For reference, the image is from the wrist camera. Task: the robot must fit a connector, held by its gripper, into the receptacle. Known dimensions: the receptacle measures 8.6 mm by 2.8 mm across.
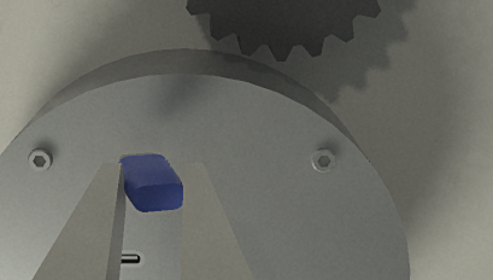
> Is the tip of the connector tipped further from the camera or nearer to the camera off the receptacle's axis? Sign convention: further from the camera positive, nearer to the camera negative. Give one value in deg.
6
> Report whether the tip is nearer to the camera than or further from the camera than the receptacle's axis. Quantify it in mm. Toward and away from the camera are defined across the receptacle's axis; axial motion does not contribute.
30 mm nearer
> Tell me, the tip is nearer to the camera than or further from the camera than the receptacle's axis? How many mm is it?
30 mm nearer
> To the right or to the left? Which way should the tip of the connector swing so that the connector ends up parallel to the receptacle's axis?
right
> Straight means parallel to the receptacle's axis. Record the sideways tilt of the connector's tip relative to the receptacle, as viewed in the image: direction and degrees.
Left, 13°
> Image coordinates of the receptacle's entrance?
(123, 259)
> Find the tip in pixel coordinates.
(137, 158)
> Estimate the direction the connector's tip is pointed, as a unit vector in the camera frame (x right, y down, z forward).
[-0.24, -0.28, 0.93]
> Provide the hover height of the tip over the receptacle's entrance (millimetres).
8
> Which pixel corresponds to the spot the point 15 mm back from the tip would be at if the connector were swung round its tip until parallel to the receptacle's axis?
(131, 181)
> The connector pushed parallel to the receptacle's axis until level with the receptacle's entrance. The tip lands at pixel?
(140, 147)
